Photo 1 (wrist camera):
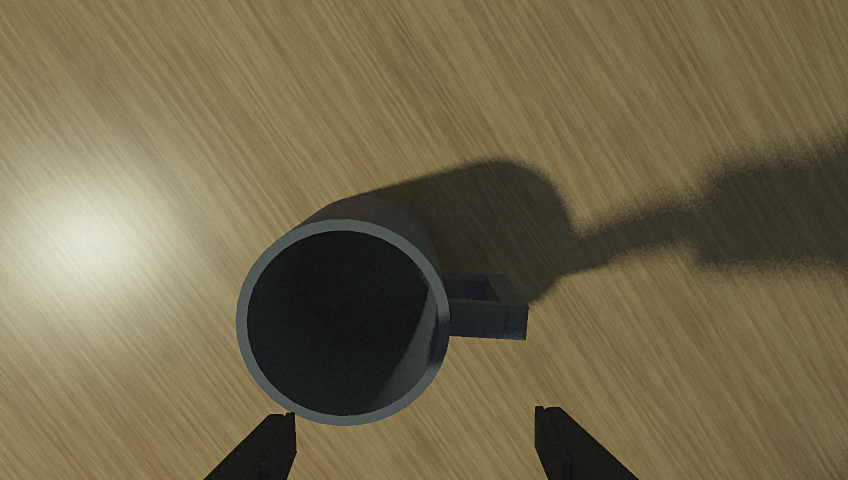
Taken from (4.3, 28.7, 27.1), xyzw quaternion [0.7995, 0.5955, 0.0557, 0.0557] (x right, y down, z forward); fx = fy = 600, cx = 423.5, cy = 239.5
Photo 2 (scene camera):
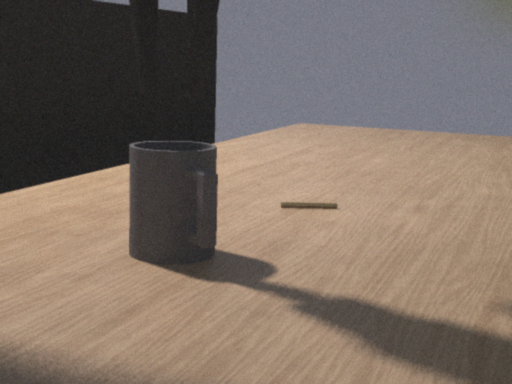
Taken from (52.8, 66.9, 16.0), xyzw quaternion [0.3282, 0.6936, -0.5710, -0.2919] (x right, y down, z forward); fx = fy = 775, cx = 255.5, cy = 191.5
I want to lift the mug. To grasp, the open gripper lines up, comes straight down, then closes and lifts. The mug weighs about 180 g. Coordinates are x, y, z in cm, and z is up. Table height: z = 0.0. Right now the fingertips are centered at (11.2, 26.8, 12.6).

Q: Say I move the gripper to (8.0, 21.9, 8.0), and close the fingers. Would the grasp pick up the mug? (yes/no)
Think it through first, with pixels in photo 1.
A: Open fingertips: (148, 315) and (336, 311)
Their height above the table: 8.0 cm
Way in: clear.
The fingers overlap it by 0.7 cm from their tips.
Width at the pads: 0.4 cm
Once gripped, the pads press on it about 5° from head-on.
Weight: about 180 g
Center of mass: (373, 290), 3.8 cm horizontally from the middle of where it's gripped
The pads can hold that.
Answer: yes

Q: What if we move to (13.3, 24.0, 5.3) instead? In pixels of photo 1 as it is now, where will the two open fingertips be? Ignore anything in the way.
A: (279, 409) and (439, 405)

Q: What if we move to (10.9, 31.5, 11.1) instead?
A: (465, 348) and (683, 343)

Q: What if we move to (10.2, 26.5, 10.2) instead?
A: (292, 364) and (500, 359)

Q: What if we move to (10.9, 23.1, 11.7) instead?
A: (167, 442) and (393, 436)

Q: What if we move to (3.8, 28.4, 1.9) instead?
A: (325, 136) and (473, 134)

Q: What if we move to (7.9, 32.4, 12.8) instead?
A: (472, 248) and (721, 243)
